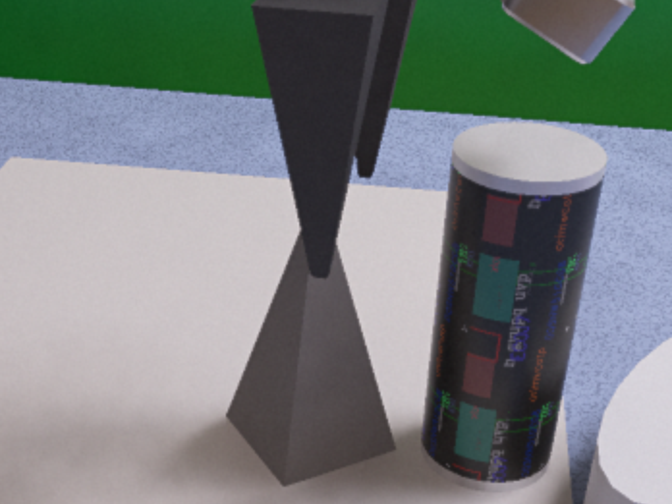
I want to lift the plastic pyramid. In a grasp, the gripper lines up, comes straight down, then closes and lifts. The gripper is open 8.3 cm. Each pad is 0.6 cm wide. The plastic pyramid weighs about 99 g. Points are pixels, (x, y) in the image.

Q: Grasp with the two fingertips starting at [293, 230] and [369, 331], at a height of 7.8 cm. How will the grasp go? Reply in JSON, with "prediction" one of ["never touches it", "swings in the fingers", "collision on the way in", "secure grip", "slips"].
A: {"prediction": "secure grip"}
